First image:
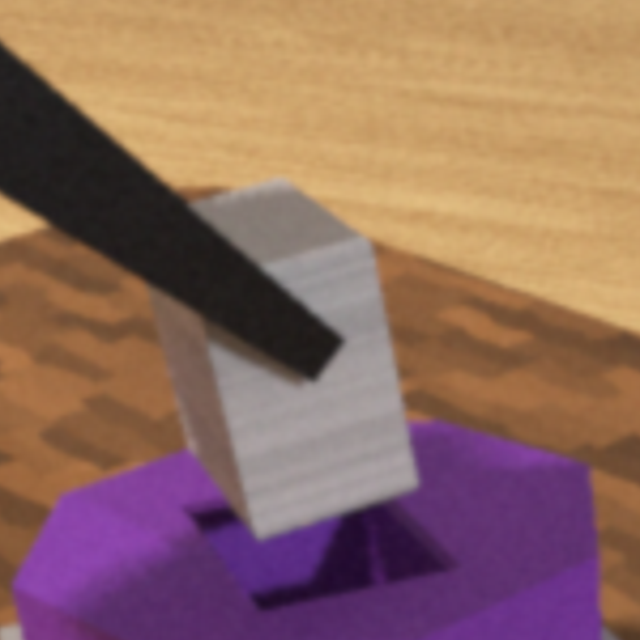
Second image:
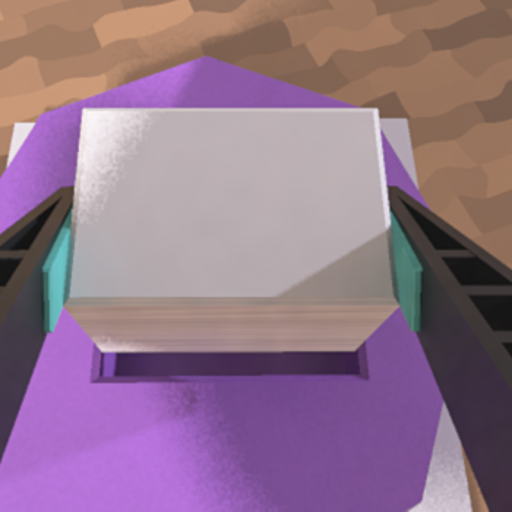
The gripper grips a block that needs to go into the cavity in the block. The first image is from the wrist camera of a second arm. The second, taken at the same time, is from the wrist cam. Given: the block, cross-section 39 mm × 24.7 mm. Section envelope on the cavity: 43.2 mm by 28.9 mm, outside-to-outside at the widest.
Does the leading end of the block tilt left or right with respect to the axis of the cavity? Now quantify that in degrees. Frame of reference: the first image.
Right, 6 deg

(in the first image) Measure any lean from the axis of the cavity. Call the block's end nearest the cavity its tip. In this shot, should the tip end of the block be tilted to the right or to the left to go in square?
It should be tilted to the left.

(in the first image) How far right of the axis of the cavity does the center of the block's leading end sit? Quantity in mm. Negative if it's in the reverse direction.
-1.2

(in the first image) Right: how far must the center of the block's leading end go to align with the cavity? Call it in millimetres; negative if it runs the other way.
1.2

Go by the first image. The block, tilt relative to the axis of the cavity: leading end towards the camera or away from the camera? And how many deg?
Away, 3 deg
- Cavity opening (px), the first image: (313, 535)
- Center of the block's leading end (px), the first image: (298, 470)
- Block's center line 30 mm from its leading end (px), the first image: (255, 281)
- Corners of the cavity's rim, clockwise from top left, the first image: (189, 506), (358, 472), (451, 566), (262, 607)
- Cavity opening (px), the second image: (229, 284)
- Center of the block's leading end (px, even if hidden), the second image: (228, 270)
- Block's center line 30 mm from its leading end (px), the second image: (230, 217)
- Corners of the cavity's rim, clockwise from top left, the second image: (113, 207), (344, 205), (361, 372), (97, 375)
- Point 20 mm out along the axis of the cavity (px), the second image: (227, 241)
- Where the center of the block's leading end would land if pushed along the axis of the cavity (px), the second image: (229, 292)
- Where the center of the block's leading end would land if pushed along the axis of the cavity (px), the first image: (306, 536)
